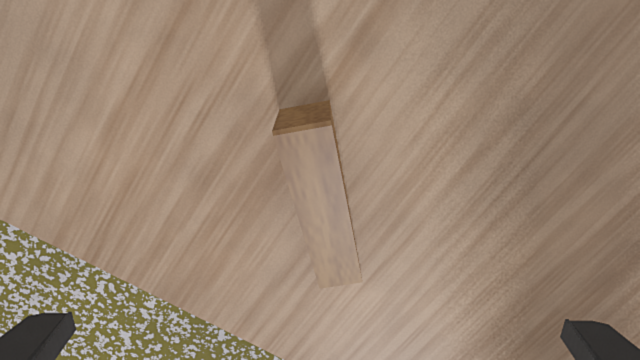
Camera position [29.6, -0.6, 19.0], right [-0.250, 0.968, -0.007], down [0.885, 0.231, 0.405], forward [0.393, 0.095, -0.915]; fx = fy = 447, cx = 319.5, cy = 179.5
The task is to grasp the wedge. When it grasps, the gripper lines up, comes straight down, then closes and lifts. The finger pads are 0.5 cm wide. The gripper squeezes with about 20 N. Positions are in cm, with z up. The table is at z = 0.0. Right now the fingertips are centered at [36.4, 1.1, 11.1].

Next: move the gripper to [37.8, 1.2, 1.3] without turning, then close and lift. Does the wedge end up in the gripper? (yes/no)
yes

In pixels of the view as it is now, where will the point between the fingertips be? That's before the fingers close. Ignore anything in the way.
[314, 192]
